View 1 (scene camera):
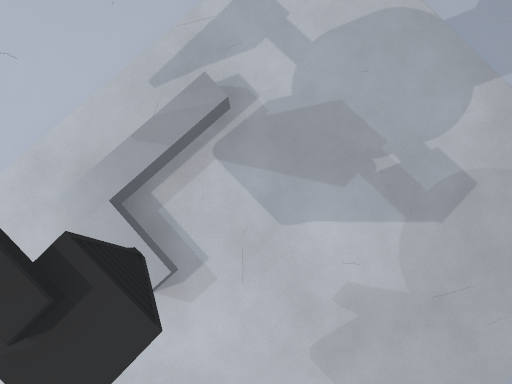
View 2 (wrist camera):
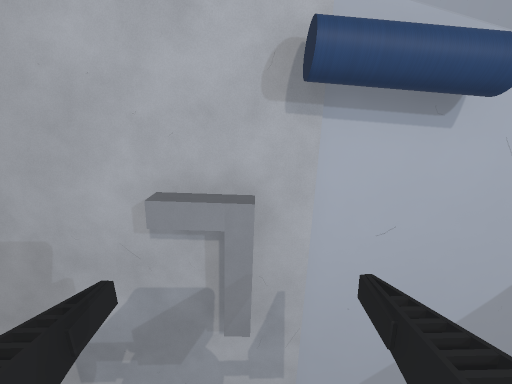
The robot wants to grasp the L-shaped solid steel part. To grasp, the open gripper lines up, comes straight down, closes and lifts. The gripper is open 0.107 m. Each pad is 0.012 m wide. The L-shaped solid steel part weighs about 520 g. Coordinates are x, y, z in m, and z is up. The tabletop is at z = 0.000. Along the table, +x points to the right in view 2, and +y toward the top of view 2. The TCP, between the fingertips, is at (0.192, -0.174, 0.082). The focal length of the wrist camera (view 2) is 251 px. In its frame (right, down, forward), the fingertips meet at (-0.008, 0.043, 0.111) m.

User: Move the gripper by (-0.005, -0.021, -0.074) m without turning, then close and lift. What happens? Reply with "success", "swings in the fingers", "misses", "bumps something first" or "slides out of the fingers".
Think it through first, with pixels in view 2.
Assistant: Open fingertips: (166, 251) and (308, 248)
Their height above the table: 0.008 m
Way in: clear.
The fingers overlap it by 0.013 m from their tips.
Width at the pads: 0.020 m
Once gripped, the pads press on it head-on.
Weight: about 520 g
Center of mass: (223, 249), 0.012 m horizontally from the middle of where it's gripped
The pads can hold that.
Answer: success

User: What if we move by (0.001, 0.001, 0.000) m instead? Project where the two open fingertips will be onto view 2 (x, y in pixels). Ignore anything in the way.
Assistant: (118, 289) and (361, 283)

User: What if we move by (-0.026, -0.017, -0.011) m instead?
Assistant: (82, 306) and (294, 301)

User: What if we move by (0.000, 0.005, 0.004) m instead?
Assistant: (109, 287) and (362, 281)

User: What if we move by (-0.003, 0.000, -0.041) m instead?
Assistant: (146, 247) and (325, 243)
